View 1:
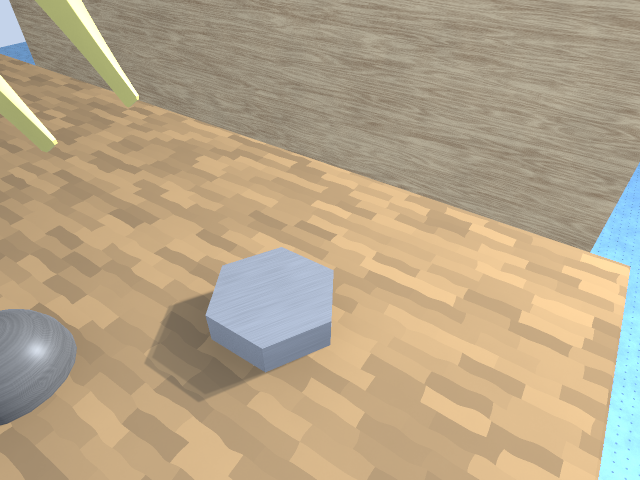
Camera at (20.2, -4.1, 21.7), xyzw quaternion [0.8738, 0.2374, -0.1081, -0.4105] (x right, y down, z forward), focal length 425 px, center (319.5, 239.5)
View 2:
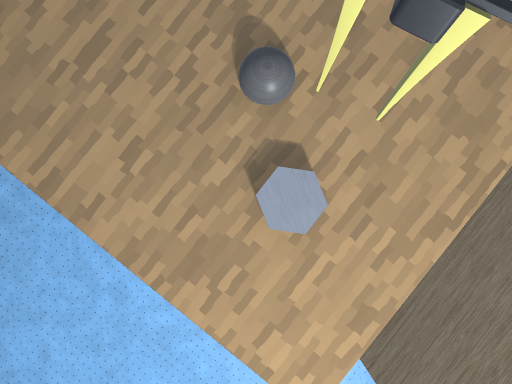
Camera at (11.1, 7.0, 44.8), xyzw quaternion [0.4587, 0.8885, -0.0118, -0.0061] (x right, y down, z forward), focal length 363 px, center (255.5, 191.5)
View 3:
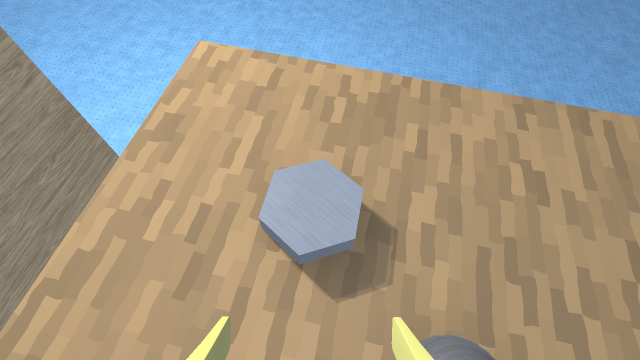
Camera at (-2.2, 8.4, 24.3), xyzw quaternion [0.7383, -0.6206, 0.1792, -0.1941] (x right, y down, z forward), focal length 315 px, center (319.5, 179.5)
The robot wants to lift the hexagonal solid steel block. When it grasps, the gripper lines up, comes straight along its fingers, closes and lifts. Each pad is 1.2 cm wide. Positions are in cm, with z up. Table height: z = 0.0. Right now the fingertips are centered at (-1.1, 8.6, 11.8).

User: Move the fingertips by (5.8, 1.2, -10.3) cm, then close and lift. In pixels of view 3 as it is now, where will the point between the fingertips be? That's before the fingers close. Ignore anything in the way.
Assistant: (310, 255)

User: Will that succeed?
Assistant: No.

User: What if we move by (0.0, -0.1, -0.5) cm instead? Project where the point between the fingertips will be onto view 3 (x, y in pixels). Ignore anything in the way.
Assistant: (314, 332)

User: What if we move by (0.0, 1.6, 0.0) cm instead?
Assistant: (269, 323)

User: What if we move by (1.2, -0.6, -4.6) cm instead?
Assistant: (327, 316)

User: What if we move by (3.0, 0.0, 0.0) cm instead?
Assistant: (324, 251)

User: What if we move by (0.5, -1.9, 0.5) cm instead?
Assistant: (367, 322)

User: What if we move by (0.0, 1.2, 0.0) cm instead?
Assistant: (280, 325)

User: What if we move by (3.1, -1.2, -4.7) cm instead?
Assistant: (343, 279)
